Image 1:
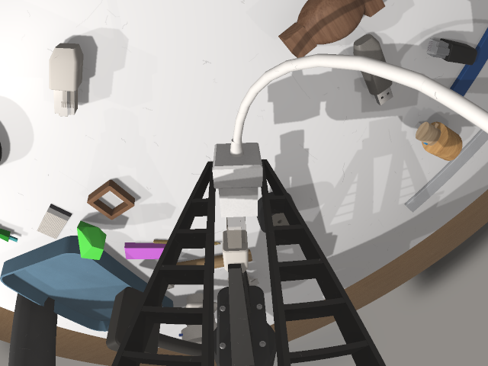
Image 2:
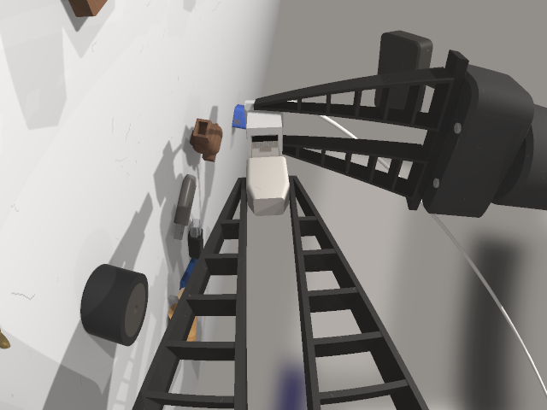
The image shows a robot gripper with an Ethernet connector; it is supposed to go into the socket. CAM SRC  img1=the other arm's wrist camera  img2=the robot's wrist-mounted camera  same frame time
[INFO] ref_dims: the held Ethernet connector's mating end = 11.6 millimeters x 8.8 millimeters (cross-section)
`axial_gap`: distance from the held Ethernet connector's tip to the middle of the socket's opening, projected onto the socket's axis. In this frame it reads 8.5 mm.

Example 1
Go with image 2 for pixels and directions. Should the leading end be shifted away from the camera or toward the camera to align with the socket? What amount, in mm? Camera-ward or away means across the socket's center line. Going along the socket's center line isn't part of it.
2.7 mm away

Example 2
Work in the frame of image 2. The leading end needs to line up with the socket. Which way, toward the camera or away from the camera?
Away

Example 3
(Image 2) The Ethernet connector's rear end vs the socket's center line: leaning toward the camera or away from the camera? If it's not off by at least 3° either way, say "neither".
neither
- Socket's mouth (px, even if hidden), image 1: [238, 204]
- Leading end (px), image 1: [233, 218]
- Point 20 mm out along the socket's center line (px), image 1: [240, 234]
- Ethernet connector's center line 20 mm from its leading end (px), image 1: [235, 246]
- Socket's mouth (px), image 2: [264, 141]
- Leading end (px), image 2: [265, 147]
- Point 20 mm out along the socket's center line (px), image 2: [265, 168]
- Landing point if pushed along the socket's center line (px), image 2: [264, 136]
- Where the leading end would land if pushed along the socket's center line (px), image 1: [232, 204]
